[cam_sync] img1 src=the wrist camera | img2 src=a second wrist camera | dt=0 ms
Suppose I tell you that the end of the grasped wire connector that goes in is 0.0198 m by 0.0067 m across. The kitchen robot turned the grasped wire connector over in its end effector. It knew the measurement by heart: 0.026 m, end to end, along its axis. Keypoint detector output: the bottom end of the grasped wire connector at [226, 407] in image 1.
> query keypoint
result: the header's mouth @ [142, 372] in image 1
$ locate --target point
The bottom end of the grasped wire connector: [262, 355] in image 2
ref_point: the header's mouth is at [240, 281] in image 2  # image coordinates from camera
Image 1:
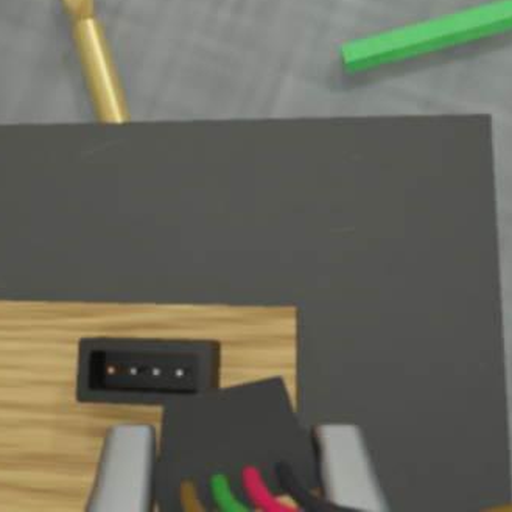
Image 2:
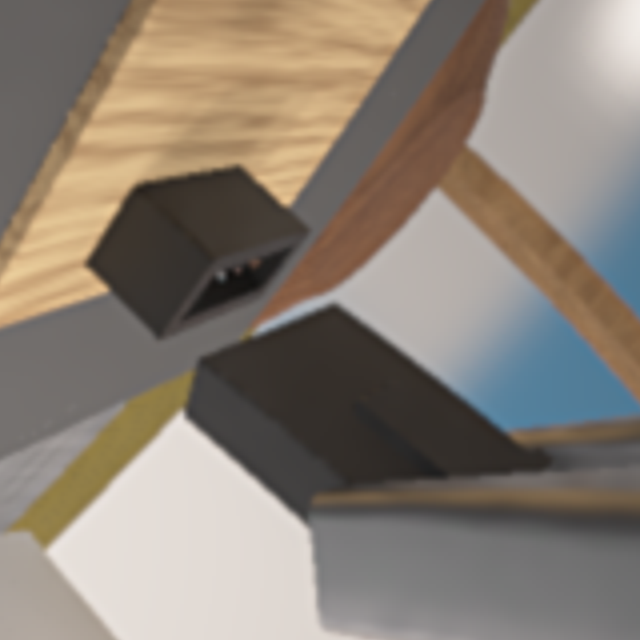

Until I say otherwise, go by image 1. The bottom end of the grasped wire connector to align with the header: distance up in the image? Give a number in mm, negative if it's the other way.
+4.7

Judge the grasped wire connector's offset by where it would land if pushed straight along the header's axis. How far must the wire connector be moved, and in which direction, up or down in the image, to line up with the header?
4.7 mm up

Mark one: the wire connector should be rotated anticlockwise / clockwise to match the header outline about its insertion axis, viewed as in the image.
clockwise

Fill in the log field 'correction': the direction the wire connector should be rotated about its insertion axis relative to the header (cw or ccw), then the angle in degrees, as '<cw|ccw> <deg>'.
cw 12.4

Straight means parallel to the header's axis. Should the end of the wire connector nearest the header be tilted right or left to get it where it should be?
right

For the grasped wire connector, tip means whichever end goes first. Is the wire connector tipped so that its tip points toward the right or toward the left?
Its tip points toward the left.

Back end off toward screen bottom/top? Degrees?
Toward screen bottom, 14.5°

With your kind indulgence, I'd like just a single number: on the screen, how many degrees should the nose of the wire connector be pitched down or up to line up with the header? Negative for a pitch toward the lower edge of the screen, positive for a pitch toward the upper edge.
-14.5°

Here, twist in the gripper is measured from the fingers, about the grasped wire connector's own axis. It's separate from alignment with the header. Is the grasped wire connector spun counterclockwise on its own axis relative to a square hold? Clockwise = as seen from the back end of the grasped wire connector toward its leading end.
yes

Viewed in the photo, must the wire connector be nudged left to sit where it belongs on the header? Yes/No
Yes
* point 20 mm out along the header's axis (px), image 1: [110, 379]
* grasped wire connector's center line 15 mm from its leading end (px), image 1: [231, 445]
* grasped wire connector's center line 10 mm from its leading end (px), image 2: [344, 421]
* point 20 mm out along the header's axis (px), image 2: [372, 419]
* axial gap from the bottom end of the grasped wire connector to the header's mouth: 10.1 mm
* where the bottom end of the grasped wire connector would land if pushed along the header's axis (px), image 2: [185, 278]
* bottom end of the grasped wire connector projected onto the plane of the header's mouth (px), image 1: [235, 401]
